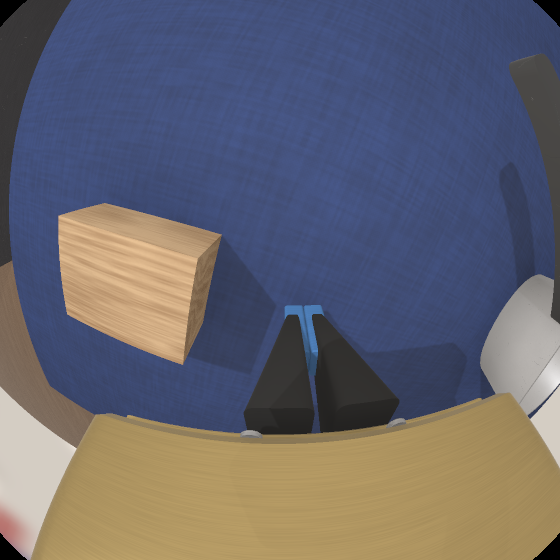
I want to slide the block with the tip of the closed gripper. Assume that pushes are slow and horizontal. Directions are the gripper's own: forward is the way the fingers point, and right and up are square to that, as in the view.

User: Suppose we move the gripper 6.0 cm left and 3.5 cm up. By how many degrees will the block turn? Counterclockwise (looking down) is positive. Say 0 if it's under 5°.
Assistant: 25
